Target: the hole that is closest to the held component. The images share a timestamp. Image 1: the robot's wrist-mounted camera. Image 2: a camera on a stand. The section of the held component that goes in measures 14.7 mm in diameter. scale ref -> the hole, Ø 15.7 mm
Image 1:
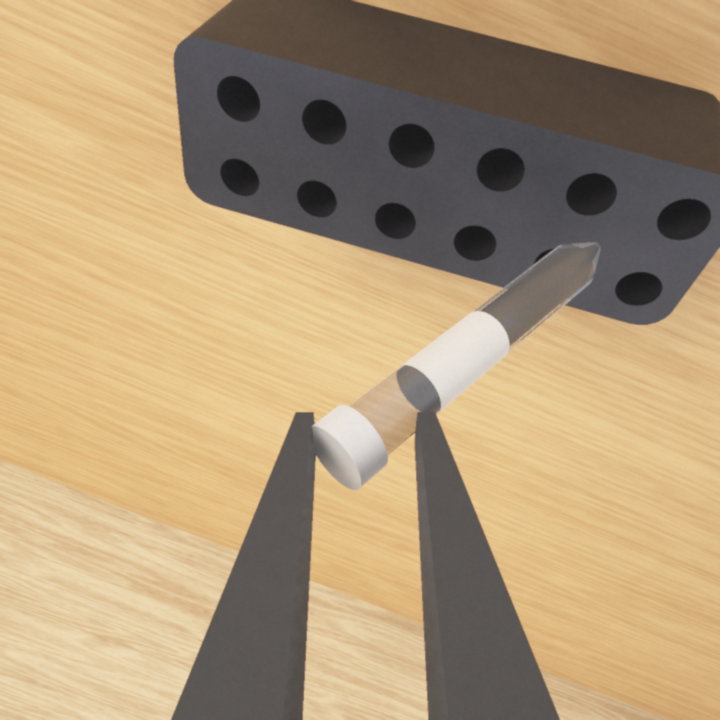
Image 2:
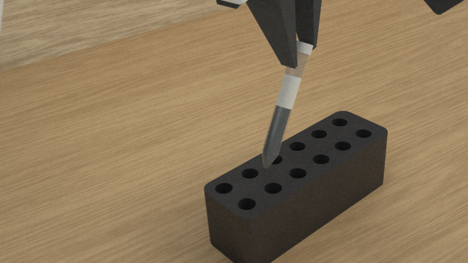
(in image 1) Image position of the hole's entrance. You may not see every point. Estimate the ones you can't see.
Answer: (591, 195)

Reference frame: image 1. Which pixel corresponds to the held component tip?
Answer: (595, 247)

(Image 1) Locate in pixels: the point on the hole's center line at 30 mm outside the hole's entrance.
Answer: (590, 248)

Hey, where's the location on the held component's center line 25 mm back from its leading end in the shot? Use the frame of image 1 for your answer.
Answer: (549, 284)

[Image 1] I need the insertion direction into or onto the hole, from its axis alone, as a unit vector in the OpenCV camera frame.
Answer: [0.25, -0.71, 0.66]

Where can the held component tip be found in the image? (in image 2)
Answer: (265, 167)

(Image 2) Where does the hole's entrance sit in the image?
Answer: (273, 188)

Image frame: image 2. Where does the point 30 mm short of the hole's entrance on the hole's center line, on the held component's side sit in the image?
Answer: (271, 160)

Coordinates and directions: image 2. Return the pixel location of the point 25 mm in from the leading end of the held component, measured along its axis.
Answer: (273, 140)

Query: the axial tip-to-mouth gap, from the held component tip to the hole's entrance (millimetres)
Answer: 21.4

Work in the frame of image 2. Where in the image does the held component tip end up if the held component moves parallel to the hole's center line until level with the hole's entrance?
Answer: (266, 187)

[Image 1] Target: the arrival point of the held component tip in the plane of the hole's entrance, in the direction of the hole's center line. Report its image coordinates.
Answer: (595, 210)

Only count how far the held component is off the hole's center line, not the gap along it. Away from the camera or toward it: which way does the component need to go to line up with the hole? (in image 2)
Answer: toward

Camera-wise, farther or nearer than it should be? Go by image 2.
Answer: Farther

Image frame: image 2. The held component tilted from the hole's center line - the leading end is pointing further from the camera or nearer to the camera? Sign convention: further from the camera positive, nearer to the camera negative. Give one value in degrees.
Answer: -25

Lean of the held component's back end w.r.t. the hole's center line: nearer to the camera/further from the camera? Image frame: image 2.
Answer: further

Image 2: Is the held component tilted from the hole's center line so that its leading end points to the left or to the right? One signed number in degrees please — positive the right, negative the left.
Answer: -19

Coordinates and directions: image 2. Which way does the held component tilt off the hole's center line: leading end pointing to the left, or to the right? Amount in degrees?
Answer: 19° left

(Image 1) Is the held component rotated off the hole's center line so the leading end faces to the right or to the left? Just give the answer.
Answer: right
